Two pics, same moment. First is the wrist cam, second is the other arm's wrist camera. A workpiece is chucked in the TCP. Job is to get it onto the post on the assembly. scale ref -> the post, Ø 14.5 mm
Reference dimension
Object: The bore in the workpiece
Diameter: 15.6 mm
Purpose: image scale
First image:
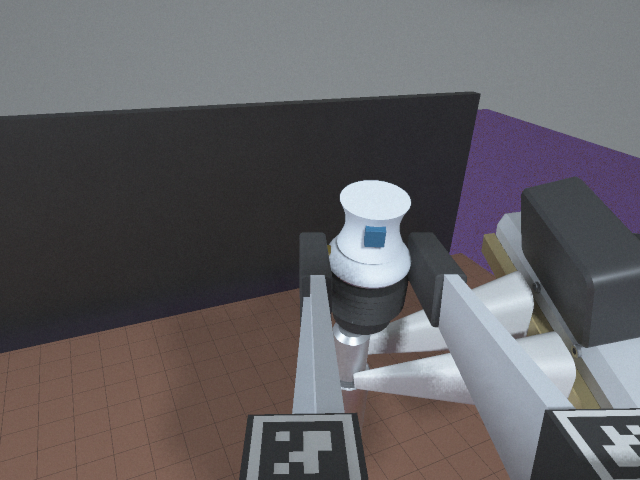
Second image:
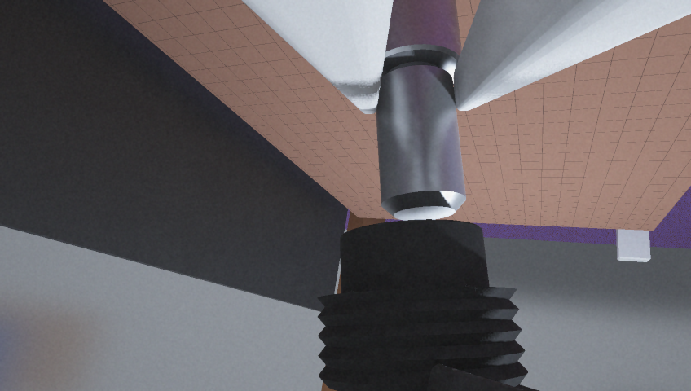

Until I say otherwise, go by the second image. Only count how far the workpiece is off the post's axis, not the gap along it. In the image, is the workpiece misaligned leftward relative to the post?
Yes
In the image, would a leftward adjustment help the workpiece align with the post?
No
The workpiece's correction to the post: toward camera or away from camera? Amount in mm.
Away from camera, 4 mm.
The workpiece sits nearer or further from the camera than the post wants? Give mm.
Nearer, 4 mm.
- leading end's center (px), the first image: (361, 312)
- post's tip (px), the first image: (352, 327)
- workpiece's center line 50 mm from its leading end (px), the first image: (374, 203)
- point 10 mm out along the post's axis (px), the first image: (354, 308)
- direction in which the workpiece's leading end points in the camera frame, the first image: [-0.03, 0.78, 0.63]
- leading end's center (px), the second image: (409, 234)
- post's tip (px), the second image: (424, 214)
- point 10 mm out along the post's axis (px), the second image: (429, 272)
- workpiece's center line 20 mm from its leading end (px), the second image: (419, 367)
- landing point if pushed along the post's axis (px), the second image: (407, 209)
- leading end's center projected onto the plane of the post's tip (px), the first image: (360, 320)
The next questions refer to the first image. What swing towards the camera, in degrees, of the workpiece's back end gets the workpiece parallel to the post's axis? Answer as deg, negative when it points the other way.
0
